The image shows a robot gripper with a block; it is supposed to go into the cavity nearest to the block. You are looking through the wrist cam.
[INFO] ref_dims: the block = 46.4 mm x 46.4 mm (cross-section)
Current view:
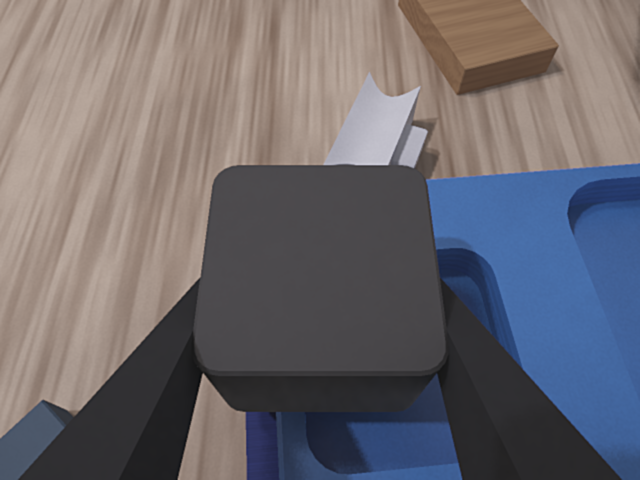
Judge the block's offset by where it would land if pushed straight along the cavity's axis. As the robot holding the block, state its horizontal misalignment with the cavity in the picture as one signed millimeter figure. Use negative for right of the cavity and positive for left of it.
+23 mm
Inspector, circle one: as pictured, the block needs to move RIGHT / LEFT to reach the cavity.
Right
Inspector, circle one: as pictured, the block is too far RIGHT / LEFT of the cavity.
Left
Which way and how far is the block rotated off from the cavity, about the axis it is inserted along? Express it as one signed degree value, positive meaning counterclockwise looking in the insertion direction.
-5°
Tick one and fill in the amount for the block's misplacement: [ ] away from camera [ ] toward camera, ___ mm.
Away from camera, 2 mm
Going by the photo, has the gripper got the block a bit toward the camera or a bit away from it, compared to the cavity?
A bit away from the camera, 2 mm.
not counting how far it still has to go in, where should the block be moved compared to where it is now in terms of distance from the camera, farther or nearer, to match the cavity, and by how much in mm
nearer, 2 mm
